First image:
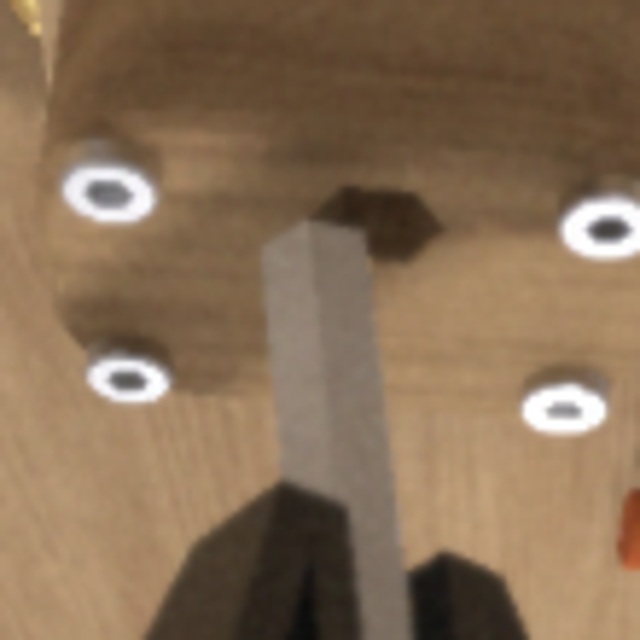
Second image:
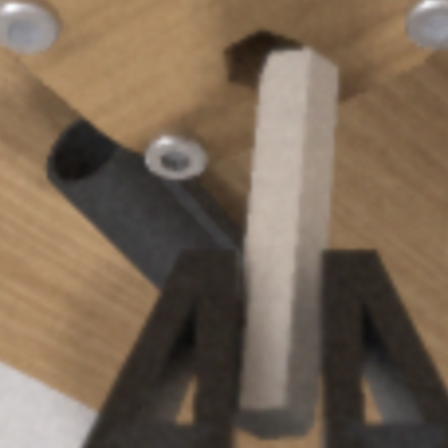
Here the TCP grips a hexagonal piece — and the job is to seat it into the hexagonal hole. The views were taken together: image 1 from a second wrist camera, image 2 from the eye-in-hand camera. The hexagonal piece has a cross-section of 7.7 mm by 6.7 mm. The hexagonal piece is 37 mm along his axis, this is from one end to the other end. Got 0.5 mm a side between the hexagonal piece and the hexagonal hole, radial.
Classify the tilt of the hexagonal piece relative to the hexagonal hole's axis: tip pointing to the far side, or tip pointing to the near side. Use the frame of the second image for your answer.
near side

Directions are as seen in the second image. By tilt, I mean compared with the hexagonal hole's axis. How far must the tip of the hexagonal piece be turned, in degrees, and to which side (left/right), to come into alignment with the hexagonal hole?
3.5 degrees, left

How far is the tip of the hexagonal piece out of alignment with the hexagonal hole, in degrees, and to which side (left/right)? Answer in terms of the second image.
3.5 degrees, right

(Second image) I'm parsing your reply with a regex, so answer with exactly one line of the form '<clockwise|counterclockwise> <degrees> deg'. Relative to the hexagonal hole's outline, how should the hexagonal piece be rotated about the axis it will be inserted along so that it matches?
counterclockwise 20.9 deg

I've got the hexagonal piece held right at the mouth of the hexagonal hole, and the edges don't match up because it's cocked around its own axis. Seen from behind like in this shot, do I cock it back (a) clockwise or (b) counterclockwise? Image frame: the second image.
b

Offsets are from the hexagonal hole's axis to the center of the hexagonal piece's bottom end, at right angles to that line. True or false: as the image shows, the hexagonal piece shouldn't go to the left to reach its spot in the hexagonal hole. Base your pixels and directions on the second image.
False

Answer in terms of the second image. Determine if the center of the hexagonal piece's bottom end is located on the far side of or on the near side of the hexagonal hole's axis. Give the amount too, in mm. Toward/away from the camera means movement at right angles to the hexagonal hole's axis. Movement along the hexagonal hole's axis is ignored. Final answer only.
near side, 1.9 mm

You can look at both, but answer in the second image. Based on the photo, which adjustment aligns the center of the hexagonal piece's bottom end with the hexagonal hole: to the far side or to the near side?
far side
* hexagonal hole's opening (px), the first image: (375, 227)
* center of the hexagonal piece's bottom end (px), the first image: (316, 258)
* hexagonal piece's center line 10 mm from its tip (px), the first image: (328, 383)
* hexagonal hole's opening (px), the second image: (266, 64)
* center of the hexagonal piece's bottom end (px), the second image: (299, 72)
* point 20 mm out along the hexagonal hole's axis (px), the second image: (263, 220)
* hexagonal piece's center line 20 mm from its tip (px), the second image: (285, 252)
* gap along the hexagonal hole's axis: 3.0 mm
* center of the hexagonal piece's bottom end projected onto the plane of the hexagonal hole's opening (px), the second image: (299, 50)
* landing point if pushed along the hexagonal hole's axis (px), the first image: (318, 220)
